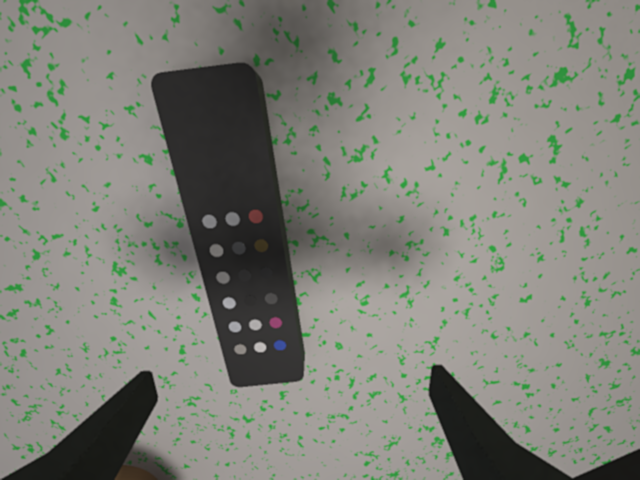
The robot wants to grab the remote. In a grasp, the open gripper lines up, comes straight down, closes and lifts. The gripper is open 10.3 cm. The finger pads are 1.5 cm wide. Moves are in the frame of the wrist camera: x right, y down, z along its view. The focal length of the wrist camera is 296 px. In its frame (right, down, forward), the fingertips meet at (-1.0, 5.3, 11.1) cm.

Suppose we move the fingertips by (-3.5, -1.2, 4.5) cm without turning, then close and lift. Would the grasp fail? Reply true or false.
true
